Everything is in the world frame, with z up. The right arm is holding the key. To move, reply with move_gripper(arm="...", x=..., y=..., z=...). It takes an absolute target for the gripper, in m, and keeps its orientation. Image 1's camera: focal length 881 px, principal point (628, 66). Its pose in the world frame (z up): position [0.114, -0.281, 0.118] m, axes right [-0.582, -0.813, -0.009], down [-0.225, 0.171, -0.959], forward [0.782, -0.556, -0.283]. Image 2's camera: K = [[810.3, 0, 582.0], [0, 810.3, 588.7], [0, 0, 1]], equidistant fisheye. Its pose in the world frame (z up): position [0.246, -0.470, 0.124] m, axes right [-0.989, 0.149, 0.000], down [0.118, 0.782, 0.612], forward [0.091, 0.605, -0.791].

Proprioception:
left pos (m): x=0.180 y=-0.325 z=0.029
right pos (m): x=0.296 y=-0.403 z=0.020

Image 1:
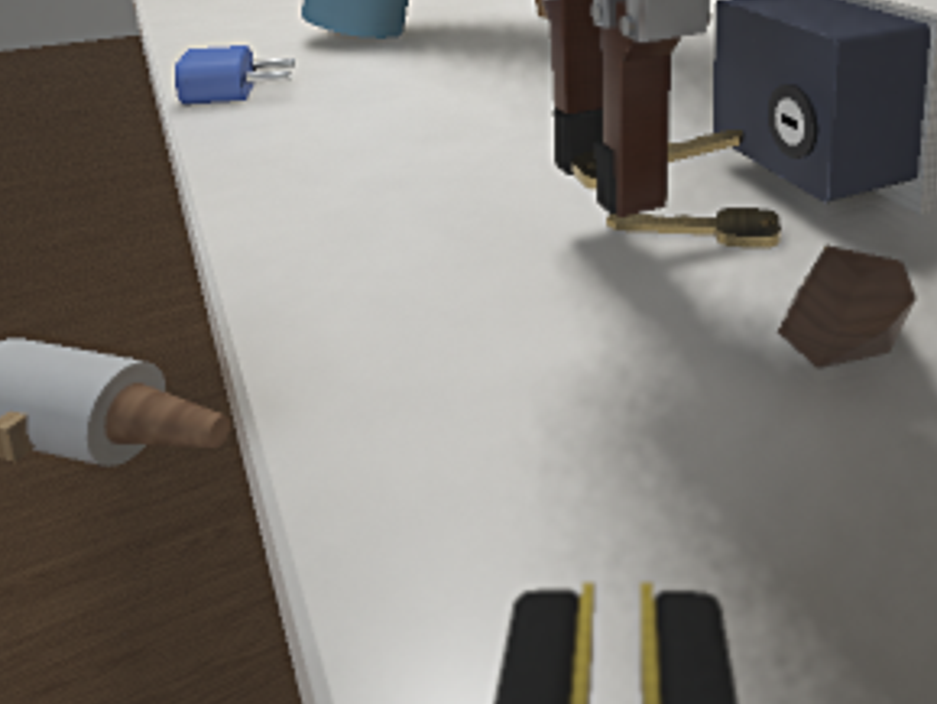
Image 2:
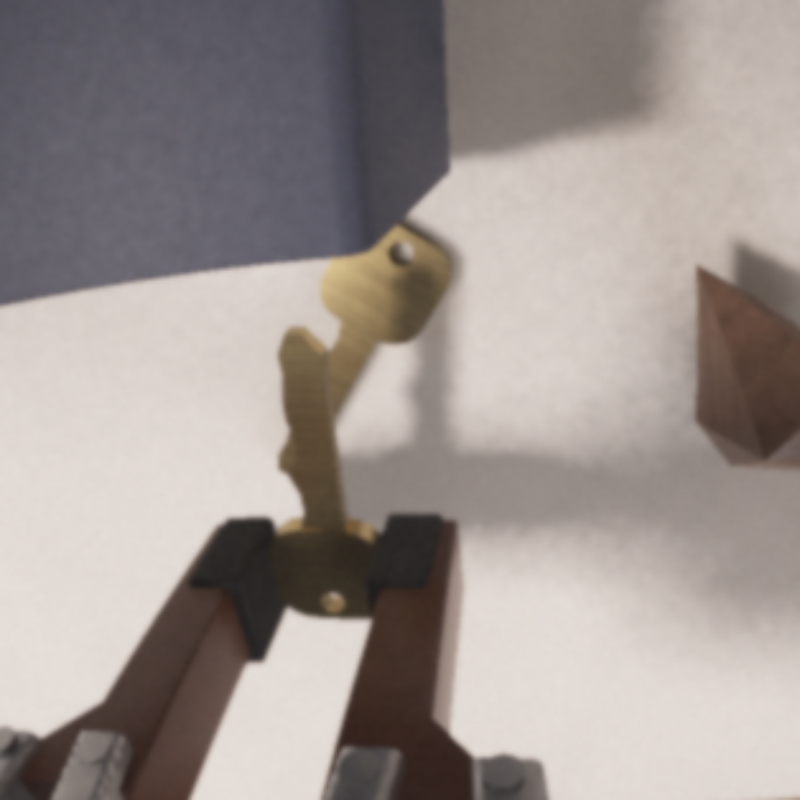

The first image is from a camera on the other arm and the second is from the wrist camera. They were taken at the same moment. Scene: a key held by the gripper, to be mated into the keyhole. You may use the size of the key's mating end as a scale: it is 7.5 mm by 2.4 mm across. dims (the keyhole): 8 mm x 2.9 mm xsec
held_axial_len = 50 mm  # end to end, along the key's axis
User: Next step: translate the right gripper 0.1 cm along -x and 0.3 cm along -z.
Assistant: move_gripper(arm="right", x=0.295, y=-0.403, z=0.017)
